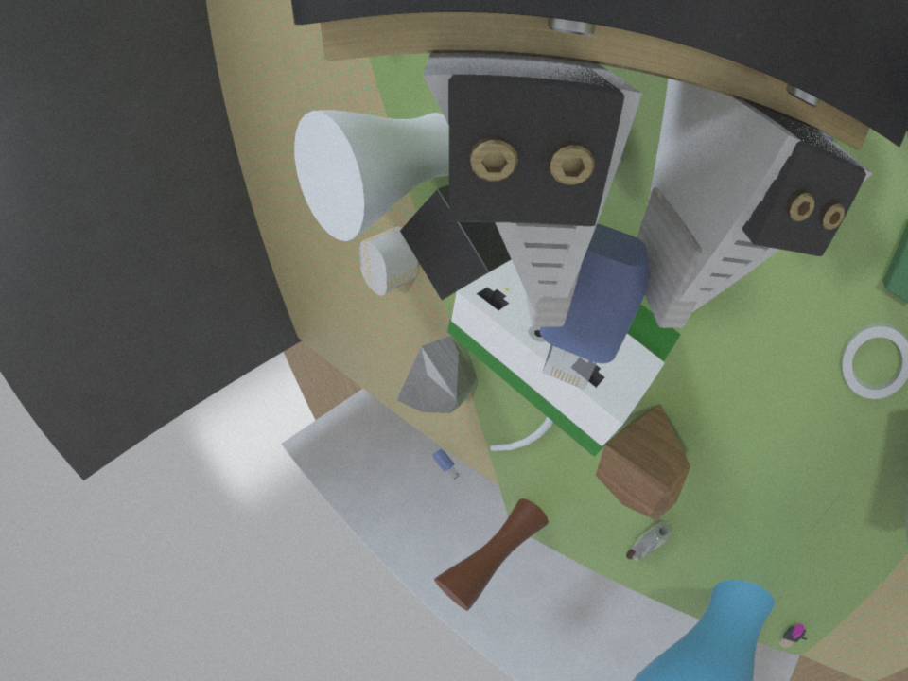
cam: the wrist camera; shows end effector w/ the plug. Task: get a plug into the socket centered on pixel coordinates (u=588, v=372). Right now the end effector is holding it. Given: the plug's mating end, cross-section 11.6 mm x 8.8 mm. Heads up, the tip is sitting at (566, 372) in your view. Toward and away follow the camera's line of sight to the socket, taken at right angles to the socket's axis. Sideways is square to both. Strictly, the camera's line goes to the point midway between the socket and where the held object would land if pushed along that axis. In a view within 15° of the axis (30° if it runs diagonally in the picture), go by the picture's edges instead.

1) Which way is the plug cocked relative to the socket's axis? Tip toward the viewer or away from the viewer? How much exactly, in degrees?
5° away

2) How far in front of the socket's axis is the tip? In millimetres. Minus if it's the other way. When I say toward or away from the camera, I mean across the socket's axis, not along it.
31

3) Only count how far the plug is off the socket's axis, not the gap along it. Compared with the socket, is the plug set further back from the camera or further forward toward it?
Further forward

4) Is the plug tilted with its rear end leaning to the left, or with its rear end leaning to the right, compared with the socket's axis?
left

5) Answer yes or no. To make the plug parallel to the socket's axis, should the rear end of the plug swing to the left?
no

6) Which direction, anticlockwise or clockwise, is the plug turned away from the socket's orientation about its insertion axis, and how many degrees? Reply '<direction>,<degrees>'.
anticlockwise,17

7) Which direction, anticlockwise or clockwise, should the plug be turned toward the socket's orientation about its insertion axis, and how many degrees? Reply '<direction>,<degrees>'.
clockwise,17

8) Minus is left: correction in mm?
5 mm

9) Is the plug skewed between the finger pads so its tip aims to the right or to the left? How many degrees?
0°

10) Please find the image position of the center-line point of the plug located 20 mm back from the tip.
(586, 319)

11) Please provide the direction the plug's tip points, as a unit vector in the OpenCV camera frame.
[0.00, 0.64, 0.77]

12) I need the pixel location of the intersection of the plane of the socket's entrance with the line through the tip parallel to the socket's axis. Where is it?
(535, 424)

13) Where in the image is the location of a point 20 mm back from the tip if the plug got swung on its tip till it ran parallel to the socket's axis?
(596, 319)

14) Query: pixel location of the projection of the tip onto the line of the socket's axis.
(620, 319)
